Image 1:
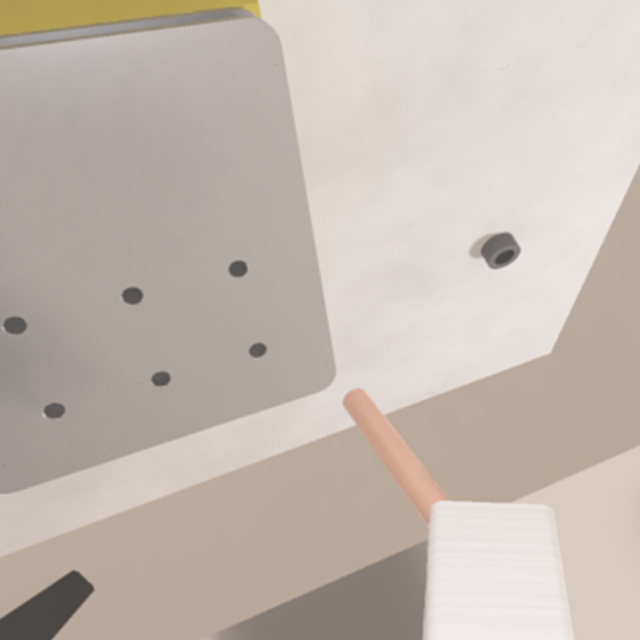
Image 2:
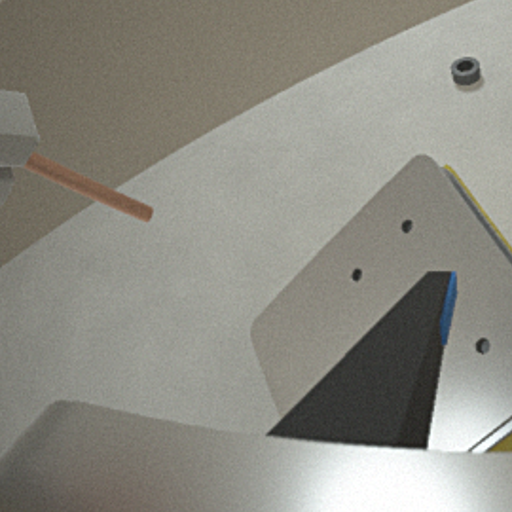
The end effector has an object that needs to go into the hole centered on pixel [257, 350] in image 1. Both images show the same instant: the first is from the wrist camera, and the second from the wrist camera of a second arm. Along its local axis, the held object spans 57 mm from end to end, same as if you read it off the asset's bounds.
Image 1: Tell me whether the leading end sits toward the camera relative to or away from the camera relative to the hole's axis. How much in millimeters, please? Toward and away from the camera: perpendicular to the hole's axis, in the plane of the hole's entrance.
toward, 36.1 mm

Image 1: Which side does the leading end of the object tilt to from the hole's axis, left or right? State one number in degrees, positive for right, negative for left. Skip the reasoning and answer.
-2
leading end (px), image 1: (354, 398)
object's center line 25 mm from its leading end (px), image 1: (415, 481)
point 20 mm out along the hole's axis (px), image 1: (276, 387)
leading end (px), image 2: (149, 215)
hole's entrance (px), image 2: (406, 226)
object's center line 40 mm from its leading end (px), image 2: (30, 160)
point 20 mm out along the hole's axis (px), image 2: (371, 207)
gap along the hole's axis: 81.7 mm
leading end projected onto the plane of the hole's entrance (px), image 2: (334, 284)
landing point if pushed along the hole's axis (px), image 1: (245, 229)
